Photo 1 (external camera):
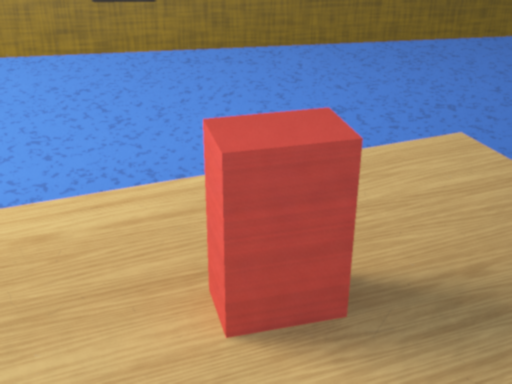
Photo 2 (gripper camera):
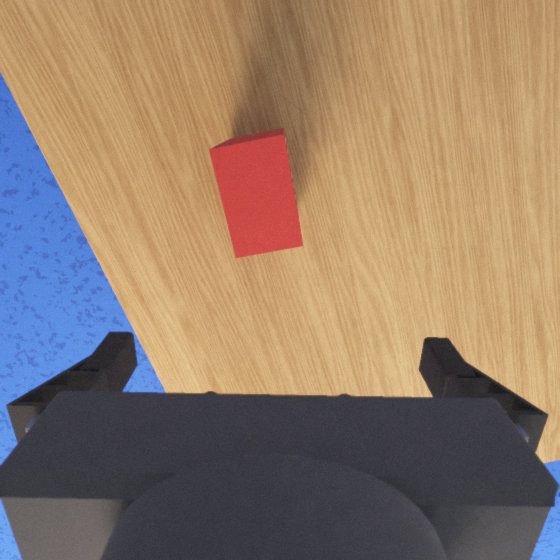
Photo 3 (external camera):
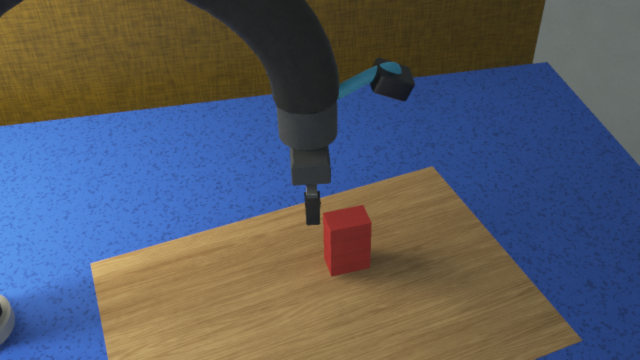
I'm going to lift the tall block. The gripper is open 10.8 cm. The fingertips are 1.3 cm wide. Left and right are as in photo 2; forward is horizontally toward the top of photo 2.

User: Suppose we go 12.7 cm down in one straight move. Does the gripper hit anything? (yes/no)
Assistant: yes
